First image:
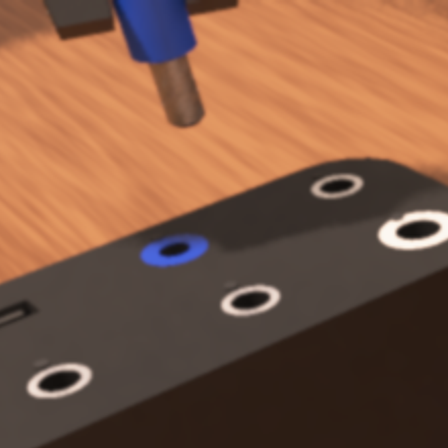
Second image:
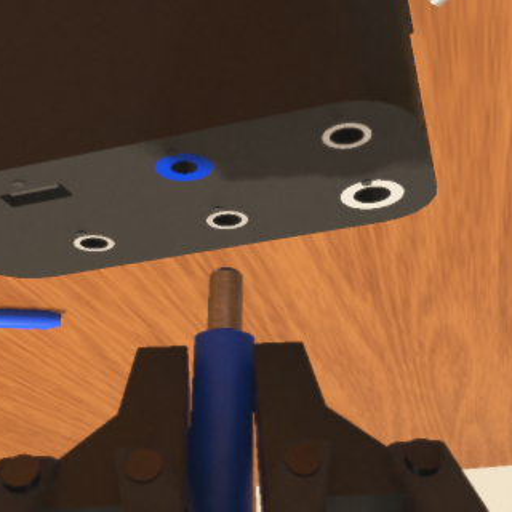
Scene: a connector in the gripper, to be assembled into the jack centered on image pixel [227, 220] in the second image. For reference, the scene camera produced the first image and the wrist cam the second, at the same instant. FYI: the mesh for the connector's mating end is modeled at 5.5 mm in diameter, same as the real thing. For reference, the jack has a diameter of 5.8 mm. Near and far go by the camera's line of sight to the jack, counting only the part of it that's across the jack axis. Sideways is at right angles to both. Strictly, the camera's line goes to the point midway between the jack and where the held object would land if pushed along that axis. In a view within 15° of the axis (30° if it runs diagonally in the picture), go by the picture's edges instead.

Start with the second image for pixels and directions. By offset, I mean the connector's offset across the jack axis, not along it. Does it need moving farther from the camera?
Yes.
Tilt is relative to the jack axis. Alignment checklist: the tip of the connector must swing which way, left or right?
left
